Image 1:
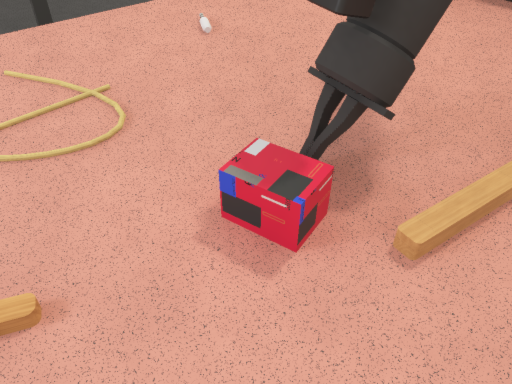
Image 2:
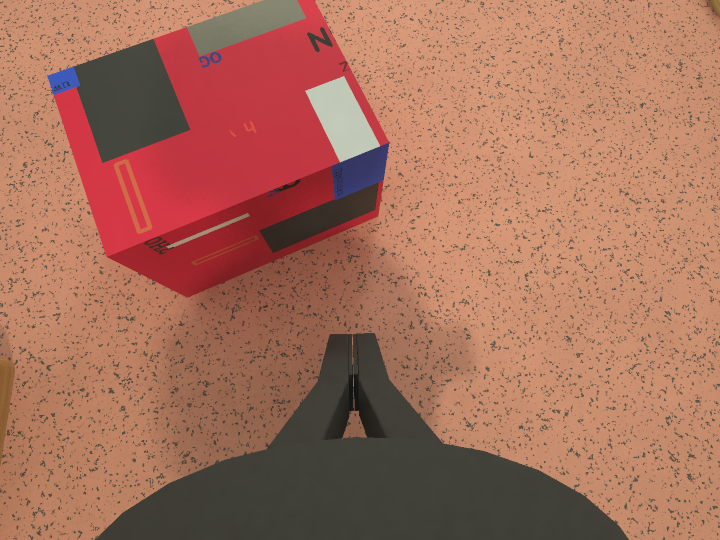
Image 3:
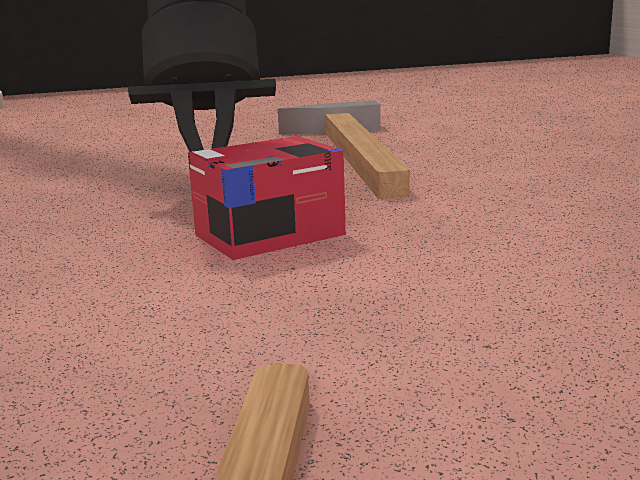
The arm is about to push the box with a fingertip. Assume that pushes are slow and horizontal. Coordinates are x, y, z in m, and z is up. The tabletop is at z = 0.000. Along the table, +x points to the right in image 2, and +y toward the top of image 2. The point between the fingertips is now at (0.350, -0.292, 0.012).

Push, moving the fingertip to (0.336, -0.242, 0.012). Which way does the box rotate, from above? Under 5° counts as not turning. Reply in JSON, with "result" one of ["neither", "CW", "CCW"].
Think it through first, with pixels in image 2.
The push goes from (352, 350) to (308, 193).
In image 2, it goes mostly up.
The center of mass is at (240, 158). Projected to the push's height, it's at (250, 176).
The push's line passes right of the center of mass.
Pushing up, right of the center of mass, turns it counterclockwise.
Answer: {"result": "CCW"}

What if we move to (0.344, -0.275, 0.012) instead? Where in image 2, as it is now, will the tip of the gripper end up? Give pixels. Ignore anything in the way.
(333, 293)

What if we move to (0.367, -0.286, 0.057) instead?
(441, 304)
